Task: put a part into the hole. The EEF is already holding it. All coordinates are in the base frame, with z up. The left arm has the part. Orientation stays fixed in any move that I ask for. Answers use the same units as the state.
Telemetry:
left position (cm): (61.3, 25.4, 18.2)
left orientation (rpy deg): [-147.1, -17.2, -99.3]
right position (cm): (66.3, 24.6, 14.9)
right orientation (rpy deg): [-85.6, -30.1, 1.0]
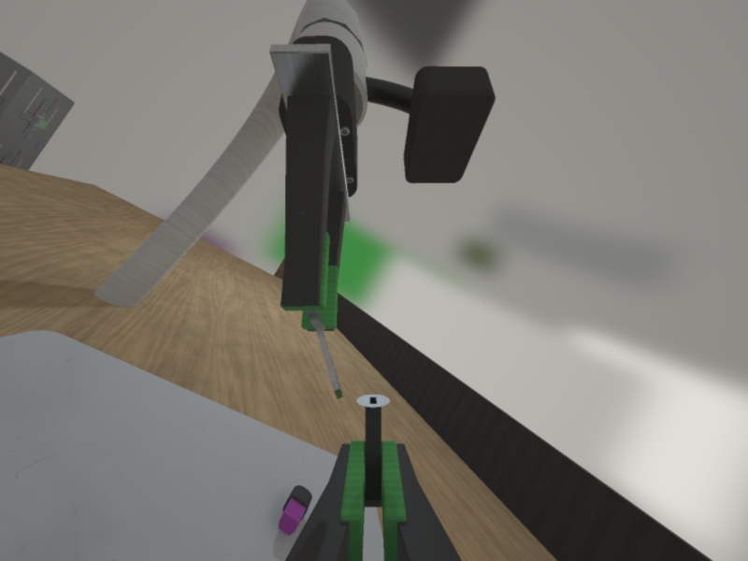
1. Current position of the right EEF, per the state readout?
(66.3, 24.6, 14.9)
